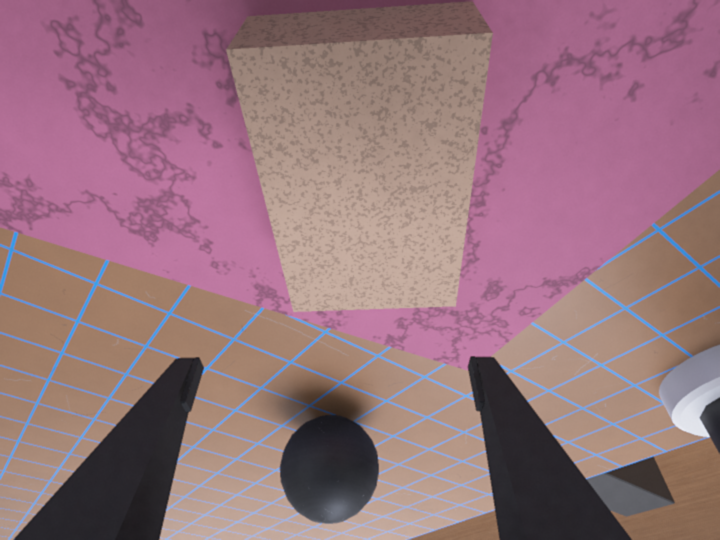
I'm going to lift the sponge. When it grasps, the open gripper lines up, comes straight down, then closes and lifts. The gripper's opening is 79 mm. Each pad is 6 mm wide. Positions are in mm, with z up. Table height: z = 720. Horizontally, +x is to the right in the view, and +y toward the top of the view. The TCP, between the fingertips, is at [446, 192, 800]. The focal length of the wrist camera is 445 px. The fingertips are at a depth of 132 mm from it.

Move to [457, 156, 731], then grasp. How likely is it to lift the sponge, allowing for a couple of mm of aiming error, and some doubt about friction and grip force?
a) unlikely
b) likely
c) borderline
c

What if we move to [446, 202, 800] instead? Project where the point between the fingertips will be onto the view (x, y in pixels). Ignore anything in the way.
[333, 340]

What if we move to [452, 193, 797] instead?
[354, 353]
